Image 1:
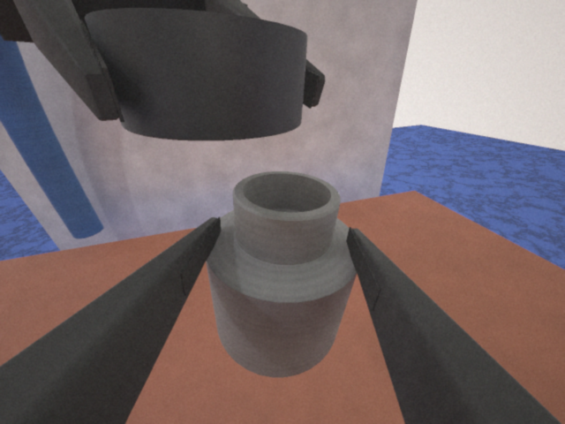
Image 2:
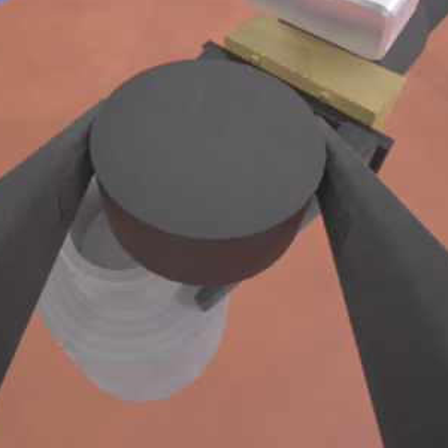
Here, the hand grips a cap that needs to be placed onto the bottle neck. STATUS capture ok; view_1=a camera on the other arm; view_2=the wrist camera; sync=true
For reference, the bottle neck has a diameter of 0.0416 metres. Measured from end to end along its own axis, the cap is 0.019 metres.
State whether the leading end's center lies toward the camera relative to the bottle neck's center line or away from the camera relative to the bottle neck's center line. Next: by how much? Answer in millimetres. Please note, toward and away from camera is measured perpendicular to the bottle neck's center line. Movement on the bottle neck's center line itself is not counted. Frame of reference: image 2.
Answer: Toward, 10.8 mm
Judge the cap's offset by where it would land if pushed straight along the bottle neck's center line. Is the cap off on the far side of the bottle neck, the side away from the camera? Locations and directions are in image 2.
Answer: No
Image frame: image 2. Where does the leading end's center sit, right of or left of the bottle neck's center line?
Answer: Right
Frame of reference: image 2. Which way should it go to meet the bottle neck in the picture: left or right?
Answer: Left
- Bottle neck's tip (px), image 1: [287, 189]
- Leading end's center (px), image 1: [219, 119]
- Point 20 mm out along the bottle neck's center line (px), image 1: [291, 136]
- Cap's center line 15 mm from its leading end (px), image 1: [212, 55]
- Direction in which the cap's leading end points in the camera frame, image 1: [-0.03, 0.84, 0.54]
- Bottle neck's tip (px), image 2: [127, 211]
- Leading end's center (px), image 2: [203, 182]
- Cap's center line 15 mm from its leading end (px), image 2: [206, 141]
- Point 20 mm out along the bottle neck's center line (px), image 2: [117, 171]
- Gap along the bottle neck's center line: 25.4 mm
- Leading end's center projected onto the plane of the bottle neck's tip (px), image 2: [202, 234]
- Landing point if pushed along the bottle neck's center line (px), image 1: [226, 198]
